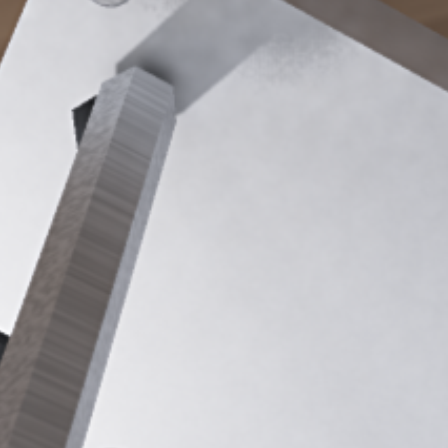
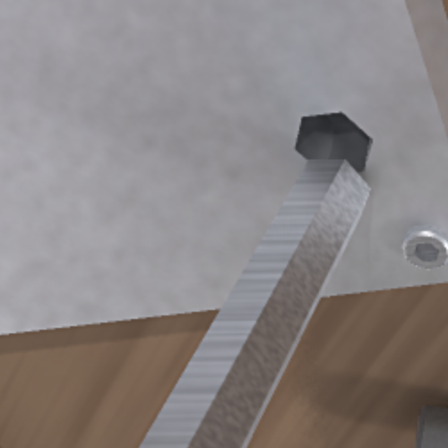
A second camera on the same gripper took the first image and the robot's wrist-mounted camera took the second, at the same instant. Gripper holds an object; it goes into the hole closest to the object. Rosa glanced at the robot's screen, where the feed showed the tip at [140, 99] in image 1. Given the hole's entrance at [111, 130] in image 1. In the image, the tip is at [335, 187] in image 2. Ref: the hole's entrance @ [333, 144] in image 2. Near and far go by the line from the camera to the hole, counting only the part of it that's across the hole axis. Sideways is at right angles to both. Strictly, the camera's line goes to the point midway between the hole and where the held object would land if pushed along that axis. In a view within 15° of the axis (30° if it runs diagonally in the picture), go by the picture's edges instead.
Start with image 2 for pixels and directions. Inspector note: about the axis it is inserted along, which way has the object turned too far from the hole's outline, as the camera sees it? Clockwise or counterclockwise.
clockwise

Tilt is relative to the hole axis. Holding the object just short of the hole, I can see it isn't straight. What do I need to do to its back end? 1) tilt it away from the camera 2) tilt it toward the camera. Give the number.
1

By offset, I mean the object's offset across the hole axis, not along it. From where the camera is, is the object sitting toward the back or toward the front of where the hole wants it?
back

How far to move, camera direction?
4.4 mm toward the camera.
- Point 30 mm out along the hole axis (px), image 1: [34, 268]
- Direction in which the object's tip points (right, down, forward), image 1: [0.03, -0.69, 0.73]
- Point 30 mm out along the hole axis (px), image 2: [294, 354]
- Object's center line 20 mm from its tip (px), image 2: [280, 290]
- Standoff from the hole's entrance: 0.8 mm
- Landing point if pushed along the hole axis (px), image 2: [336, 182]
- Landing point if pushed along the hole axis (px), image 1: [142, 96]

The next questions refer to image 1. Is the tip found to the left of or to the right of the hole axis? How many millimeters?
Right, 0.9 mm

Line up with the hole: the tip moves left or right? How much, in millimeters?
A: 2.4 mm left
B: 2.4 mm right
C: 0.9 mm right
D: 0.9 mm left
D

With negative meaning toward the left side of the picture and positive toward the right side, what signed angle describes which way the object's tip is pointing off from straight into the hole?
-5°

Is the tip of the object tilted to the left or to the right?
The tip is tilted to the left.

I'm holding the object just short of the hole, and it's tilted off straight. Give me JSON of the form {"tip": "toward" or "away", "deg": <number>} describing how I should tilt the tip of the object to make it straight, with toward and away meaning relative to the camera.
{"tip": "away", "deg": 10}
